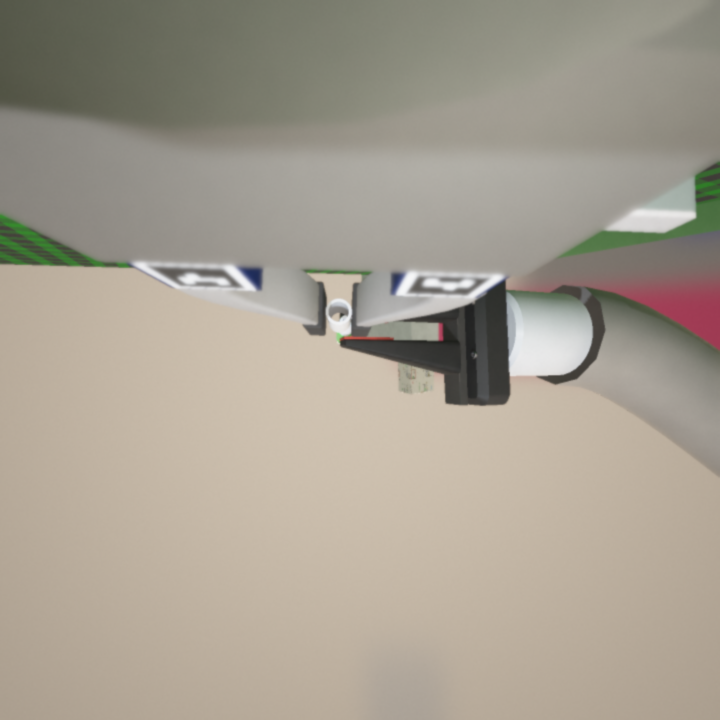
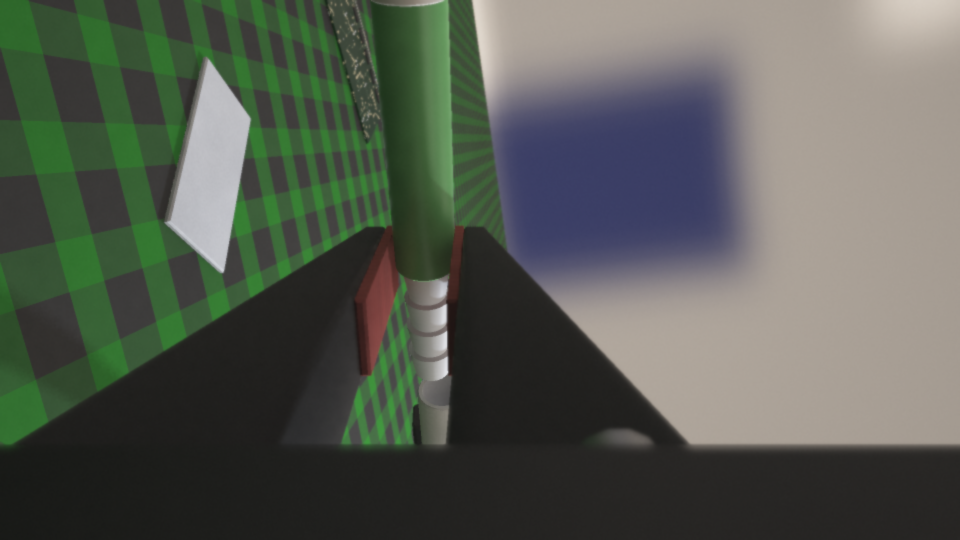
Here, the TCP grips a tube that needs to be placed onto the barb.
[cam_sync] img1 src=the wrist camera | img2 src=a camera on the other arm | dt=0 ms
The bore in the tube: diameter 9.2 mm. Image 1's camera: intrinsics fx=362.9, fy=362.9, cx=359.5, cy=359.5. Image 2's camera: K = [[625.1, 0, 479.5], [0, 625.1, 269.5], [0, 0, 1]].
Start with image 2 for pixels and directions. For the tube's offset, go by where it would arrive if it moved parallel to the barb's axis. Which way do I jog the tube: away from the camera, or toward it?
toward

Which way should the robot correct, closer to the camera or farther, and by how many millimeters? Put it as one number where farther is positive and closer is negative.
-4 mm

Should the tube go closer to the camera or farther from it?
Closer

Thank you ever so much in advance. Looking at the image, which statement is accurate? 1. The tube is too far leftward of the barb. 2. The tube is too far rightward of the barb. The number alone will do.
2

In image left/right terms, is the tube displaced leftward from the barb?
No

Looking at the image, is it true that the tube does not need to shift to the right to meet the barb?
Yes

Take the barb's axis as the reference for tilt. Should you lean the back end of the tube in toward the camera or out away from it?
toward
